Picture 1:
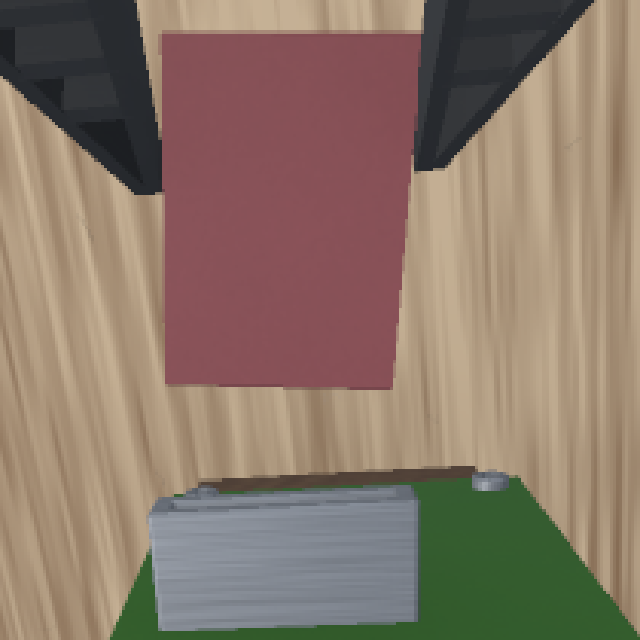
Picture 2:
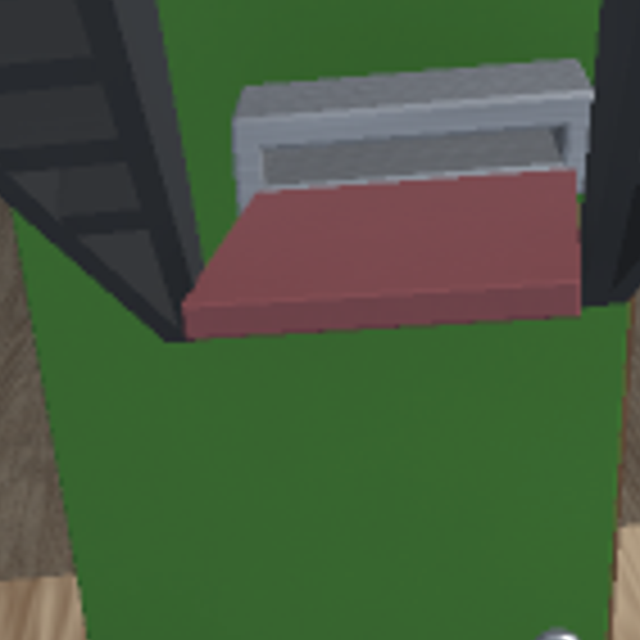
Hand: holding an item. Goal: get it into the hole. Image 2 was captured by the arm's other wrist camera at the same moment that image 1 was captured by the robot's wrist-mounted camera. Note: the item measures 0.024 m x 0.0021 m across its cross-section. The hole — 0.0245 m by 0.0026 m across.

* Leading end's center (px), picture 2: (413, 195)
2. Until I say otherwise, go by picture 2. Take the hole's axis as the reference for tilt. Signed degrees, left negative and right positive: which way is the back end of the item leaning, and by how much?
-5°
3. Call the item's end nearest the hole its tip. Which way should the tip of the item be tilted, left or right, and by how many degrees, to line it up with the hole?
Left, 5 degrees
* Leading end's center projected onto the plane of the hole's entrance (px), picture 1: (283, 498)
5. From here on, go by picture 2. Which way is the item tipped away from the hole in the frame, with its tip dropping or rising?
dropping
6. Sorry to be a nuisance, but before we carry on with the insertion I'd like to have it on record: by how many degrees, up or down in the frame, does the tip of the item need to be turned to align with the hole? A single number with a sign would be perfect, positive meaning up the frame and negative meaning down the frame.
+2°
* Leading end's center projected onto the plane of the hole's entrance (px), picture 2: (410, 157)
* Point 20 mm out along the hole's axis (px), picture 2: (418, 222)
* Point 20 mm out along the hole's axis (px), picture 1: (273, 309)
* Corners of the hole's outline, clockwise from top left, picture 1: (174, 501), (393, 489), (394, 496), (171, 507)
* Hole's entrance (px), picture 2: (412, 157)
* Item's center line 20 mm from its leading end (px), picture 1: (285, 177)
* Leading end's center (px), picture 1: (278, 386)
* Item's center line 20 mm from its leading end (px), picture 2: (393, 261)
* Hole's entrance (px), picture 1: (282, 498)
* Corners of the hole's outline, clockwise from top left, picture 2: (261, 151), (565, 127), (563, 164), (264, 187)
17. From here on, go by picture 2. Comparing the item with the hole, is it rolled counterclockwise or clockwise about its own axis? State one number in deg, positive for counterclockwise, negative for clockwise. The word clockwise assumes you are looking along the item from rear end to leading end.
1
